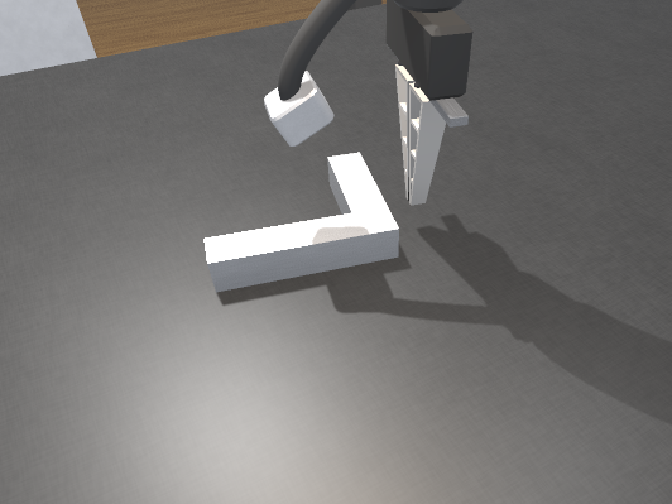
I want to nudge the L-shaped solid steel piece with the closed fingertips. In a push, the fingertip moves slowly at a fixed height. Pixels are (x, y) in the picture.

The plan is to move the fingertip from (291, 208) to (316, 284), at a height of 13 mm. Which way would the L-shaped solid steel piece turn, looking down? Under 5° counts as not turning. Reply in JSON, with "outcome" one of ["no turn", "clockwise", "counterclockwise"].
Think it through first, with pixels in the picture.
In the picture, it goes mostly down.
The center of mass is at (325, 226).
The push's line passes left of the center of mass.
Pushing down, left of the center of mass, turns it counterclockwise.
Answer: {"outcome": "counterclockwise"}
